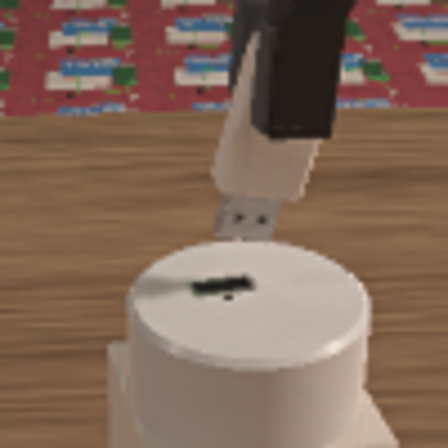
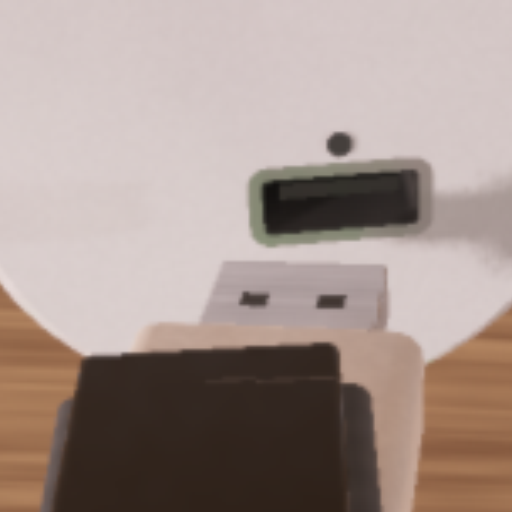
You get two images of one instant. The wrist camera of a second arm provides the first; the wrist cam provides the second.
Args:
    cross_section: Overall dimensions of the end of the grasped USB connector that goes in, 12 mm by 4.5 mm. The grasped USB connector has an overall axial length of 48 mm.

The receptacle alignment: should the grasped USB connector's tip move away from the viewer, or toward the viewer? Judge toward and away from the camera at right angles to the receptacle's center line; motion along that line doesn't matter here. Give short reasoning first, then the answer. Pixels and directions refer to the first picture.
The first picture: tip at (240, 235), receptacle at (222, 285)
The second picture: tip at (305, 288), receptacle at (341, 202)
Let g be the gap along the axis, d the offset away from the first picture's camera, and s the offset to the right in the first picture
s ≈ 3.8 mm
In the first picture it looks 10.7 mm out along the axis: 0.86 g + 0.5 d = 10.7
In the second picture it looks 5.5 mm out along the axis: 0.52 g + 0.78 d - 0.35 s = 5.5
Solving: g = 12.0 mm, d = 0.8 mm
Answer: toward
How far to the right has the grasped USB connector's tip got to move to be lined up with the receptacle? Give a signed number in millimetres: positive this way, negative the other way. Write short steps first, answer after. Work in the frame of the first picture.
Tip at (240, 235), receptacle at (222, 285)
Gap along the axis ≈ 11.9 mm
Pushed straight in, it lands at (239, 284)
Its miss has a component of 17.4 px to the right
Scale that way ≈ 4.6 px/mm
Offset = 17.4 / 4.6 = 3.8 mm
Answer: -3.8
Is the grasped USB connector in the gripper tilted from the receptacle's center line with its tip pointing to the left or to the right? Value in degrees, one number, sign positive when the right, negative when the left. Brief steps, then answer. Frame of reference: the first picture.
Tip at (240, 235)
20 mm back along its center line: (265, 154)
If it were straight, that would be at (242, 150)
The difference has a component of 23.0 px to the right
At about 4.85 px/mm, that's 23.0 / 4.85 = 4.7 mm
Its back end leans asin(4.7 / 20) = 14° that way, so its tip points to the left
Answer: -14
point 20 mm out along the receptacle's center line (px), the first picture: (223, 203)
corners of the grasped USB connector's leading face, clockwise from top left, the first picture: (211, 227), (264, 232), (269, 243), (217, 239)
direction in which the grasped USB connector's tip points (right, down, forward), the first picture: [-0.22, 0.81, 0.55]
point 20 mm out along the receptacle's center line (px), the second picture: (372, 353)
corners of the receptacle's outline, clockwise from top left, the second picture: (260, 181), (419, 168), (419, 223), (264, 235)
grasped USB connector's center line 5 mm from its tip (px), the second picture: (295, 323)
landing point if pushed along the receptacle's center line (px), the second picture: (292, 203)
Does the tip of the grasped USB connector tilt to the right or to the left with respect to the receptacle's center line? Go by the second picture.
right
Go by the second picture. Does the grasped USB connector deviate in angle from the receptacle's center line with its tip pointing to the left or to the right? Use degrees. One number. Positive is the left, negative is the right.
-12
